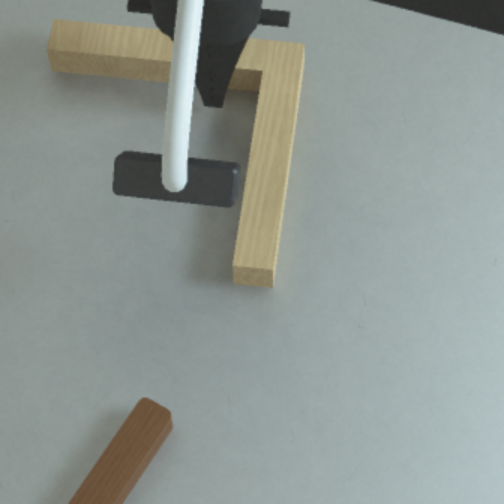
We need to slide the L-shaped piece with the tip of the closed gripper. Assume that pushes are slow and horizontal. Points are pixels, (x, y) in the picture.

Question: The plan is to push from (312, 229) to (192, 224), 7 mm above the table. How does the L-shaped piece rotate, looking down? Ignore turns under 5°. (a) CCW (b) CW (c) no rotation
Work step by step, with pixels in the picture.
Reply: In the picture, it goes mostly left.
The center of mass is at (217, 111). Projected to the push's height, it's at (218, 116).
The push's line passes below the center of mass.
Pushing left, below the center of mass, turns it clockwise.
Answer: b
